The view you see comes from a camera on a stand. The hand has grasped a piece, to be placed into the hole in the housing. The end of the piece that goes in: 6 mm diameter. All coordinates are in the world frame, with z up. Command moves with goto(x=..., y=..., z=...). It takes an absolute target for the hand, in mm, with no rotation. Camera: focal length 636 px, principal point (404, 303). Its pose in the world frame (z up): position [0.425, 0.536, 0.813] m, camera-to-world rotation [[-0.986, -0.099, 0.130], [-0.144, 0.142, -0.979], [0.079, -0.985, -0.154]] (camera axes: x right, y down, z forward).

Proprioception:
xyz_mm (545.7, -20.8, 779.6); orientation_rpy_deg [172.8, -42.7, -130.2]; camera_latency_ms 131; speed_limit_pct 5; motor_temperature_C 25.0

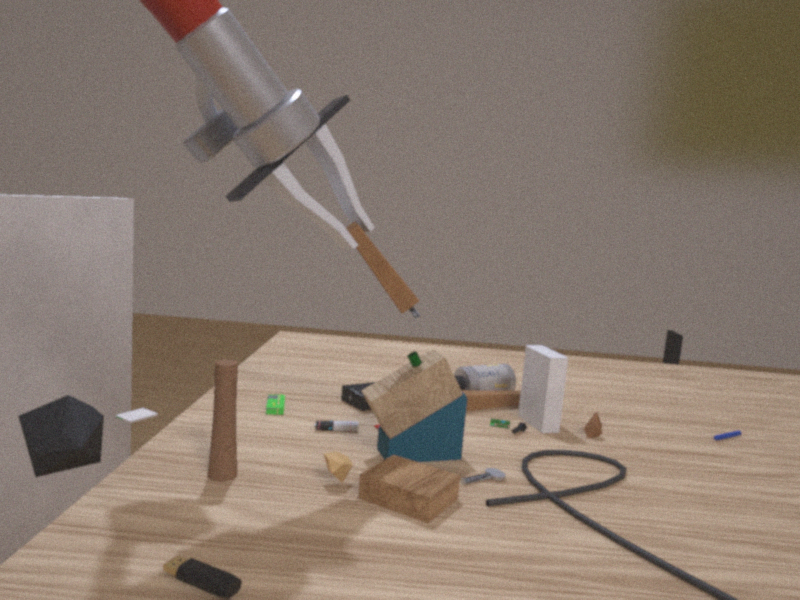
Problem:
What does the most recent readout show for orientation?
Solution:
[172.8, -42.7, -130.2]
